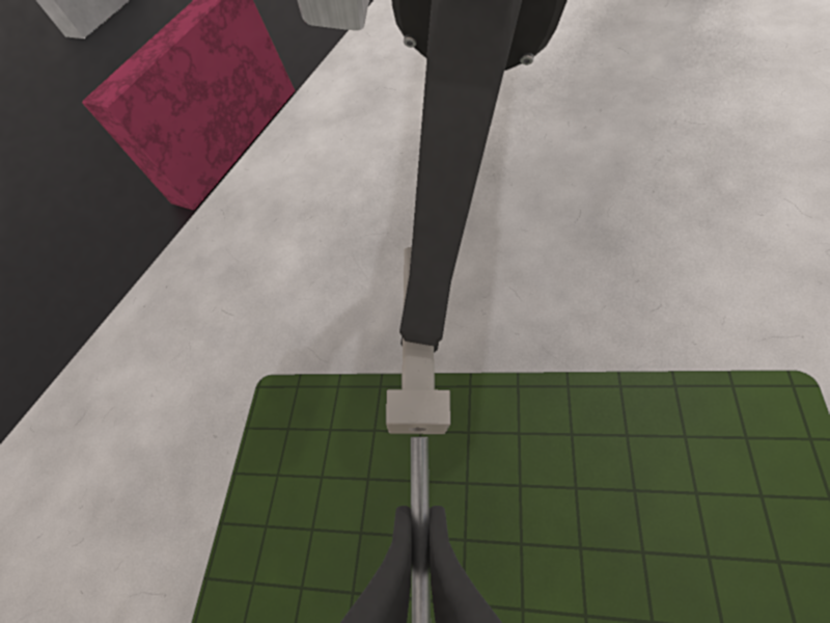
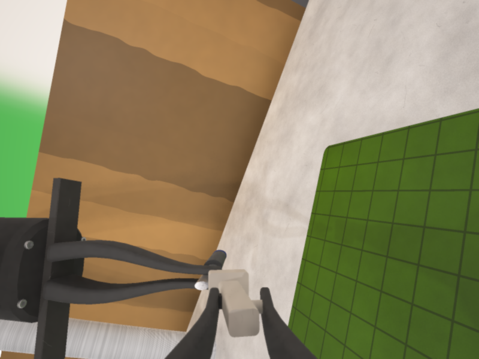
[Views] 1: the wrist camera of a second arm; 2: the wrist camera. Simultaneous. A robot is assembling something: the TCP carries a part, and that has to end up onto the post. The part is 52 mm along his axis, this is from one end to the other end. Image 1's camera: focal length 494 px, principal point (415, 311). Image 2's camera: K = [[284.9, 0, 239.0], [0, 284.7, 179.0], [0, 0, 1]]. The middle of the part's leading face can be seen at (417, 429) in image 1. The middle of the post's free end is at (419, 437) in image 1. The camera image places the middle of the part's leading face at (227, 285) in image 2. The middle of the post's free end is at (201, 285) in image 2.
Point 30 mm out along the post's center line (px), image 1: (418, 314)
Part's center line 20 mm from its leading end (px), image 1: (417, 356)
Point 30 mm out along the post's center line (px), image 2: (192, 302)
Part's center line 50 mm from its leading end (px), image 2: (243, 320)
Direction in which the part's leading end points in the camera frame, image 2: [-0.15, 0.13, 0.98]
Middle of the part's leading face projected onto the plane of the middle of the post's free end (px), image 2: (227, 285)
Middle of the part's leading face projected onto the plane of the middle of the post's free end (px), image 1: (417, 435)
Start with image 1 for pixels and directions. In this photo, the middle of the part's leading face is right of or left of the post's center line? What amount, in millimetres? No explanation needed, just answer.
0 mm
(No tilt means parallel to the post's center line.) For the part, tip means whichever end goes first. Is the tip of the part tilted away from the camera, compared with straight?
No
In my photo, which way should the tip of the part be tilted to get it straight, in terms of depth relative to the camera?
Away from the camera
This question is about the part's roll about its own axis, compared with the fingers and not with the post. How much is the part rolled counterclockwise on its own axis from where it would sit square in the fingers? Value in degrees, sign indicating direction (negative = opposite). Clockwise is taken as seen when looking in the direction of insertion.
0
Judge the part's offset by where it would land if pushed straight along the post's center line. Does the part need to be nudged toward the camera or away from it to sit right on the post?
Toward it
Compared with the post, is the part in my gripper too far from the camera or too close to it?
It's too far from the camera.
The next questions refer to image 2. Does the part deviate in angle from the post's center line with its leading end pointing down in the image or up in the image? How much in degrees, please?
Up, 1°
